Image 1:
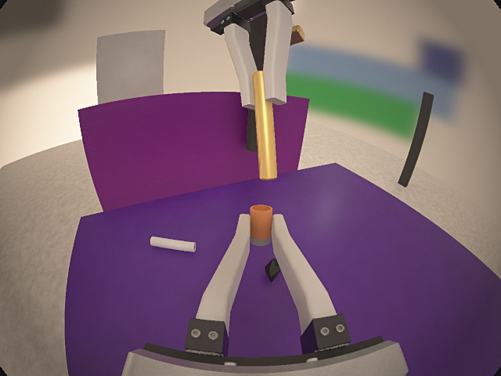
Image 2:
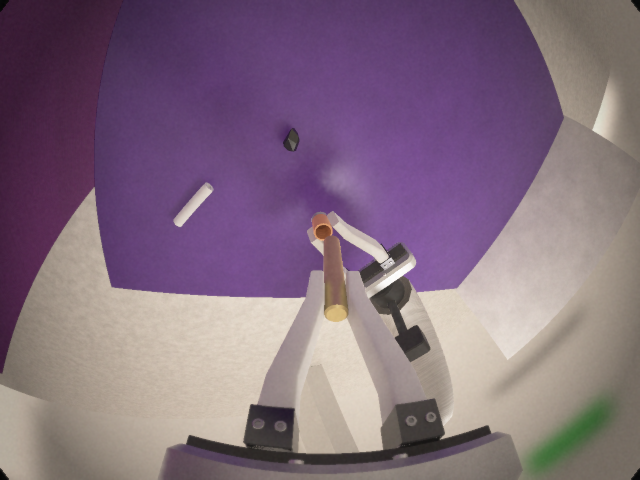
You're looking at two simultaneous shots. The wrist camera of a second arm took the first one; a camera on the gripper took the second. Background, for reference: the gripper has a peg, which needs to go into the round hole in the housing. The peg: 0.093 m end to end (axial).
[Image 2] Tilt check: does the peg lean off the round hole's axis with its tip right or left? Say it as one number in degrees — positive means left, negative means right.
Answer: -6
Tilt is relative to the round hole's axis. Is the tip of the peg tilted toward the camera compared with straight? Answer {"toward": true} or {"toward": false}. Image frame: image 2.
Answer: {"toward": false}
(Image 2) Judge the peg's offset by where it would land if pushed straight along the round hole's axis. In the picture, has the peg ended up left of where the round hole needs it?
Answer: No
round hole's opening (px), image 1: [261, 207]
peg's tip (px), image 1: [268, 179]
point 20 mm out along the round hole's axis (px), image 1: [262, 185]
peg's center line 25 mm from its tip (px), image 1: [266, 149]
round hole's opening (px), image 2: [323, 232]
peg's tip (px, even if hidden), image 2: [331, 242]
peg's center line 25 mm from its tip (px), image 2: [332, 256]
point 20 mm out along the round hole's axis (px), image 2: [325, 241]
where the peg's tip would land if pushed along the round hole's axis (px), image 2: [327, 230]
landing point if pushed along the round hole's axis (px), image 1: [267, 208]
